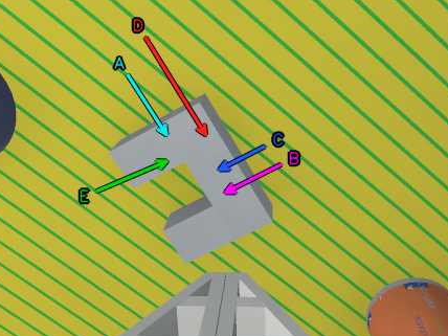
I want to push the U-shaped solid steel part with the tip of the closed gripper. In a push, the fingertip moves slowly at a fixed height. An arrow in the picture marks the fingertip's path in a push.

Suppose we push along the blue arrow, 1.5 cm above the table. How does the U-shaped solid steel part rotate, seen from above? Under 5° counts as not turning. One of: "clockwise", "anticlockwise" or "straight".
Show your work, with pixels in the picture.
The push goes from [264, 146] to [219, 169].
In the picture, it goes mostly left.
The center of mass is at [200, 177].
The push's line passes through the center of mass.
Pushing left, through the center of mass, slides it with almost no turn.
Answer: straight
